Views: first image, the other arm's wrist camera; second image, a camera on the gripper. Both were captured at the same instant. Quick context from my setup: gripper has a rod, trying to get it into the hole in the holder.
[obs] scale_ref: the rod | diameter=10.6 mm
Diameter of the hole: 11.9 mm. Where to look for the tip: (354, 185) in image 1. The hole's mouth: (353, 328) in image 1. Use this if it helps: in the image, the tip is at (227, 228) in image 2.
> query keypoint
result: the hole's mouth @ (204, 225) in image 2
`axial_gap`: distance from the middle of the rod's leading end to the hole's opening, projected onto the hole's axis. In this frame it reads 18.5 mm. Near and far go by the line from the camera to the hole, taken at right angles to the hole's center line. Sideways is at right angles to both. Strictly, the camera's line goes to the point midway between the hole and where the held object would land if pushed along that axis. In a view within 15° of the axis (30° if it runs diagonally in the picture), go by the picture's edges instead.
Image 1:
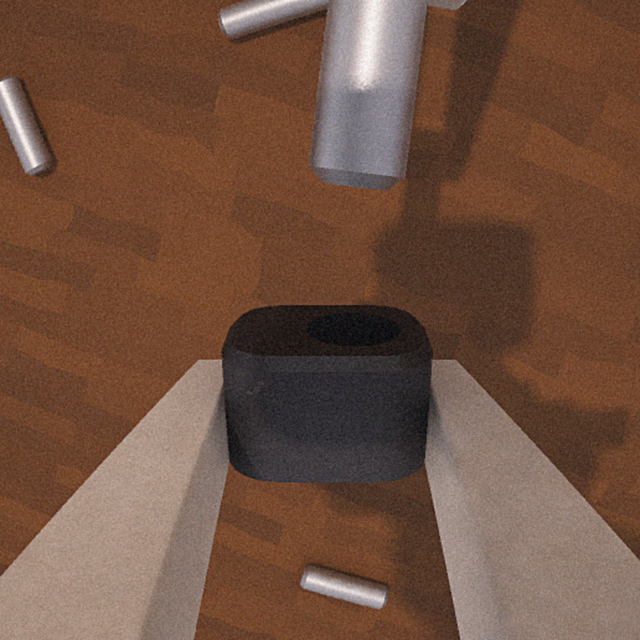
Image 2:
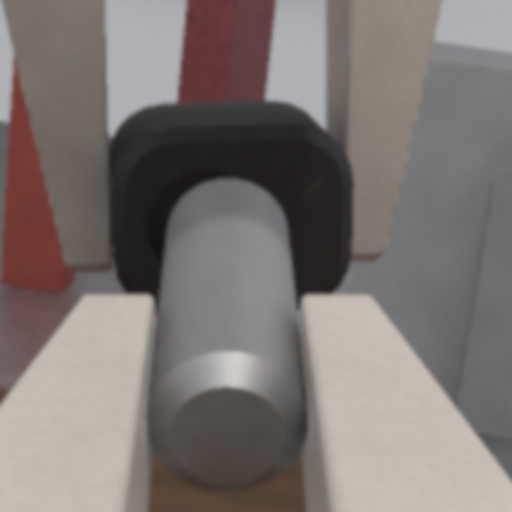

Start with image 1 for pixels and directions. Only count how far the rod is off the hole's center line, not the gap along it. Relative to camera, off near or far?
Near
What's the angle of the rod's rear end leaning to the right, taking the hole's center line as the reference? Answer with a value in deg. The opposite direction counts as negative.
7
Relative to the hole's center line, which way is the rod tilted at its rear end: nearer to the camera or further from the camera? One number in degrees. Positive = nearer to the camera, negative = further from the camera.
-6
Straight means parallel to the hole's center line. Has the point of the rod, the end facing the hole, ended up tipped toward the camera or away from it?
Toward the camera
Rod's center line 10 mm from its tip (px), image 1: (366, 96)
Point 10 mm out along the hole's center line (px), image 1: (354, 250)
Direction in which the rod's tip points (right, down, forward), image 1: [-0.12, 0.95, 0.30]
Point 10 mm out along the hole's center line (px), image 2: (214, 252)
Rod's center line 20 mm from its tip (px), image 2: (227, 326)
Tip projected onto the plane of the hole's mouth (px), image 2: (206, 181)
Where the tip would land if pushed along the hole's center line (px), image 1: (352, 342)
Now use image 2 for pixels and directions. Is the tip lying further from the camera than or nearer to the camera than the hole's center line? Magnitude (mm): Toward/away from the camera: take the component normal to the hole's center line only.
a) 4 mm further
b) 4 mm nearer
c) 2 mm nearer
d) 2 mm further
b
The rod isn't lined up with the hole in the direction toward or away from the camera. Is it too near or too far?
Too near
